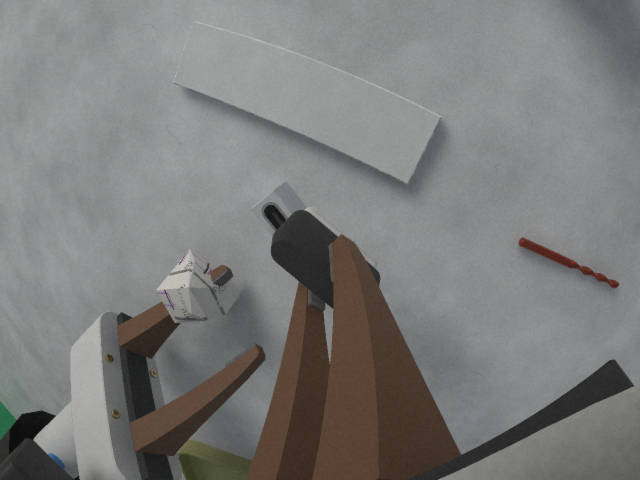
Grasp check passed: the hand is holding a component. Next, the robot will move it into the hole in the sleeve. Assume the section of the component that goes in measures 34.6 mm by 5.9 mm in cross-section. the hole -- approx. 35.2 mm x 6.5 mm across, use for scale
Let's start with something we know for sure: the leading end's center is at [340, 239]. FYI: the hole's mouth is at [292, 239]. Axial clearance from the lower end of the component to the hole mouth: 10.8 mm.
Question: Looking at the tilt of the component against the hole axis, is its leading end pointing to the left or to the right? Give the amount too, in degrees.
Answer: 0°

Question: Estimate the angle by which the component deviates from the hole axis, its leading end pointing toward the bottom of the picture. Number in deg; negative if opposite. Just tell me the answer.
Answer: 0

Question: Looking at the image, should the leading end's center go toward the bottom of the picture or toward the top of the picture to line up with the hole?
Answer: Down

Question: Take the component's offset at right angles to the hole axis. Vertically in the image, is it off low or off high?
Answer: High

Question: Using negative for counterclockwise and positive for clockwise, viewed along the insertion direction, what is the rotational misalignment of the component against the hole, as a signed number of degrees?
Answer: -13°
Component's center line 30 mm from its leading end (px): [322, 277]
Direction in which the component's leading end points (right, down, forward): [0.22, -0.37, 0.90]
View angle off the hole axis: 28°
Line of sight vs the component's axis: 24°
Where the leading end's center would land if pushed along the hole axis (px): [345, 229]
